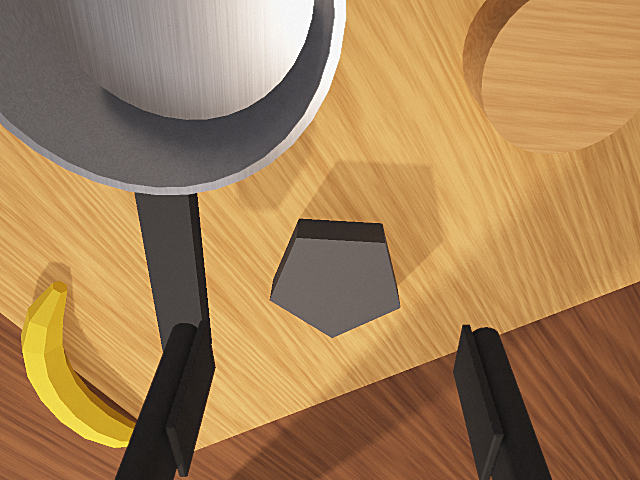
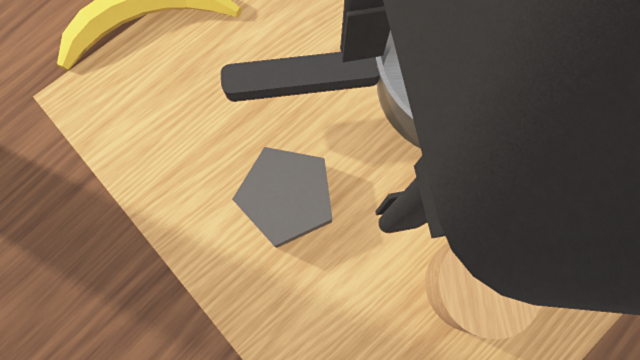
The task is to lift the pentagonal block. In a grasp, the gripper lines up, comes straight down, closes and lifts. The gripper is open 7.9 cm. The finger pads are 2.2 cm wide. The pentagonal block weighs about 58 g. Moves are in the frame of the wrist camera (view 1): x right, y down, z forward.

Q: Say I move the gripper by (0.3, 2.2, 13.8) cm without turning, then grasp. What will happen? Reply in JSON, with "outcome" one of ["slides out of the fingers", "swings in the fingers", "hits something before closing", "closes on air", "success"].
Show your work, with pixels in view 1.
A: Open fingertips: (266, 333) and (399, 335)
Their height above the table: 1.3 cm
Way in: clear.
The fingers overlap it by 0.6 cm from their tips.
They meet a corner or a slope.
That's too steep for friction to hold.
Answer: {"outcome": "slides out of the fingers"}
